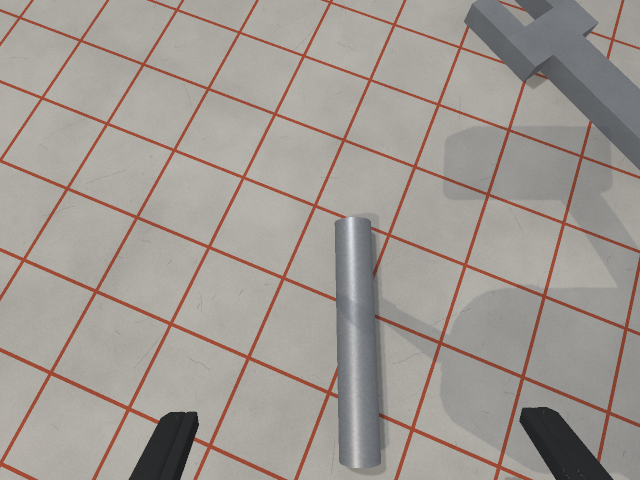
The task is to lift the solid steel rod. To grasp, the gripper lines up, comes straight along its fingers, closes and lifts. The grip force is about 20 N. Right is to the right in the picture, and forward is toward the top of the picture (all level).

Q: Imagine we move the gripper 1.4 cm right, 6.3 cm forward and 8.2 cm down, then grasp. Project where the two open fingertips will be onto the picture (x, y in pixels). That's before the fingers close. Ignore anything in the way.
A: (289, 235) and (441, 234)

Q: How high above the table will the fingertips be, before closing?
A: 1.1 cm

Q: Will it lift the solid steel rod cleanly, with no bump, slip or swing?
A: Yes.

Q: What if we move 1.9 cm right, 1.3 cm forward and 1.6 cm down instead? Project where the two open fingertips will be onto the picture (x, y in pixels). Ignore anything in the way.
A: (292, 352) and (553, 349)

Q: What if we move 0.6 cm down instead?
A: (205, 412) and (507, 408)

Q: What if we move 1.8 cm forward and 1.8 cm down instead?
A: (222, 333) and (478, 331)
